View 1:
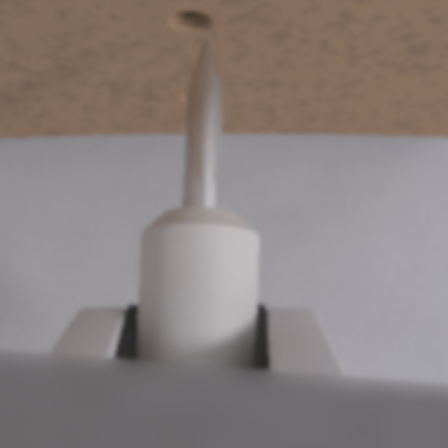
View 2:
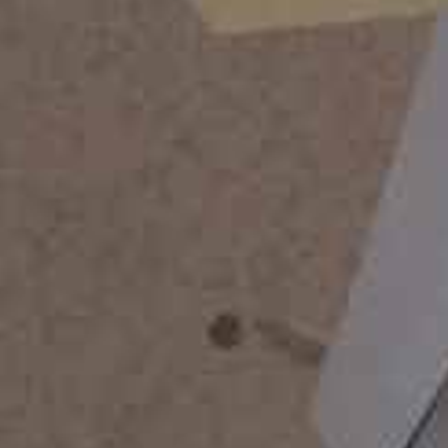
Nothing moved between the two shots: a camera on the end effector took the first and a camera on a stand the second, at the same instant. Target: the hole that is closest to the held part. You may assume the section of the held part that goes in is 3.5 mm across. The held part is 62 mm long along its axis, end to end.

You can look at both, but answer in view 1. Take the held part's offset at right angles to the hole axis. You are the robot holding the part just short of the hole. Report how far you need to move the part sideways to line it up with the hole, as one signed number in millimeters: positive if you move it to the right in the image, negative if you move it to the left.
-1.7 mm
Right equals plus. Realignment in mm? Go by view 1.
-1.7 mm
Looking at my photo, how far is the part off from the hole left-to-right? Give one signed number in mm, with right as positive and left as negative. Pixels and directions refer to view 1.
+1.7 mm
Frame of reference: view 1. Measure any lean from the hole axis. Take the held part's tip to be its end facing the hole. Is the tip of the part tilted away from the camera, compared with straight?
No
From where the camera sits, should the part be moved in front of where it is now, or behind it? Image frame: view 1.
behind
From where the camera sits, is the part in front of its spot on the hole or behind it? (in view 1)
in front
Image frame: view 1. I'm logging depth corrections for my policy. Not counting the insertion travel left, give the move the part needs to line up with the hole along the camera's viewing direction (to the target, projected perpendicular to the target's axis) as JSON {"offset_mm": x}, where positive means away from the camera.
{"offset_mm": 1.7}
